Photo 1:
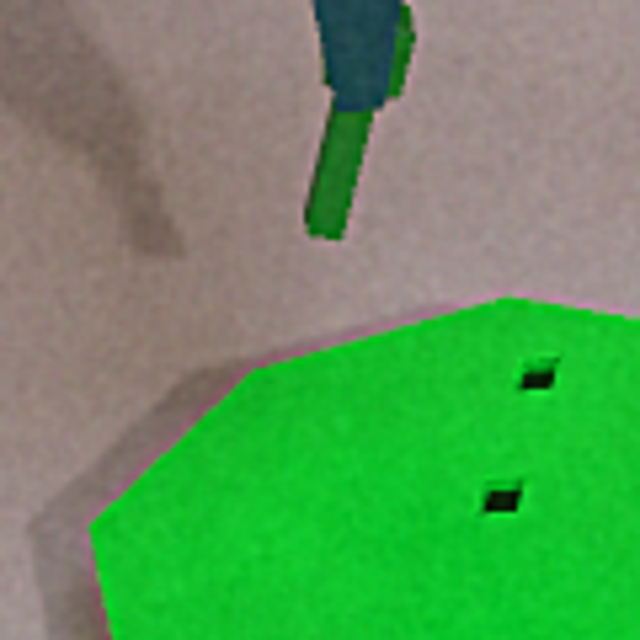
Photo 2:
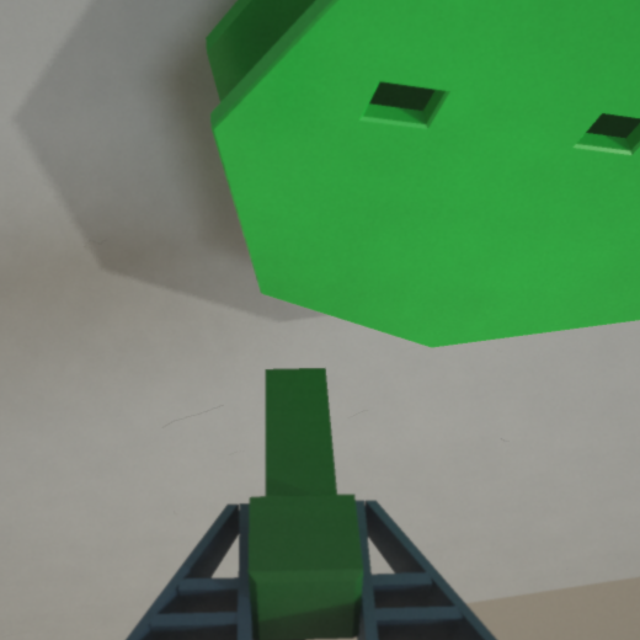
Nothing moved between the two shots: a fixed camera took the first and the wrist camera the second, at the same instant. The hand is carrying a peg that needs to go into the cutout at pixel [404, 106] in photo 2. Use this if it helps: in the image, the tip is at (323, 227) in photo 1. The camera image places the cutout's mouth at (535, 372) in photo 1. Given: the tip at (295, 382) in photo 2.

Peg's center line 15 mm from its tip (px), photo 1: (340, 157)
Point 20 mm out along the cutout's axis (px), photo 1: (515, 285)
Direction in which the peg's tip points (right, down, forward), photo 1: [-0.28, 0.89, 0.35]
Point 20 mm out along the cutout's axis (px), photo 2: (425, 211)
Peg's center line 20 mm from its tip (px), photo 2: (299, 467)
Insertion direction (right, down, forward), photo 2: [-0.09, -0.88, 0.46]
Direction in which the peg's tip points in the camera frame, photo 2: [-0.02, -0.60, 0.80]
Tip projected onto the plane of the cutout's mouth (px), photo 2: (280, 237)
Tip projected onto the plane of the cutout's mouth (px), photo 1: (357, 358)
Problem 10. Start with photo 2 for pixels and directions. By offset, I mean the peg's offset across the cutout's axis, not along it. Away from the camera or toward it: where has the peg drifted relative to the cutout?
Away from it
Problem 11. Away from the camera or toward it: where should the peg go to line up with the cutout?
Toward it
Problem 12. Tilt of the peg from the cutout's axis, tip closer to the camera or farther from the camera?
Farther
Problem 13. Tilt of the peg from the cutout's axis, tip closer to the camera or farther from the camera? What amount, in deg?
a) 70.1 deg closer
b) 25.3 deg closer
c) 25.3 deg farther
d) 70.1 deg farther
c
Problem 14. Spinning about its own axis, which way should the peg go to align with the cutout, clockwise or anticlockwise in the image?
It should go clockwise.
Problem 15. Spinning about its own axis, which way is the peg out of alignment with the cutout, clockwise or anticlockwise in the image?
It's out anticlockwise.
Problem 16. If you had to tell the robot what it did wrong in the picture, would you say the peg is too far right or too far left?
I'd say it's too far left.
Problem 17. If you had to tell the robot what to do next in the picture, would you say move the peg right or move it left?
I'd say move it right.
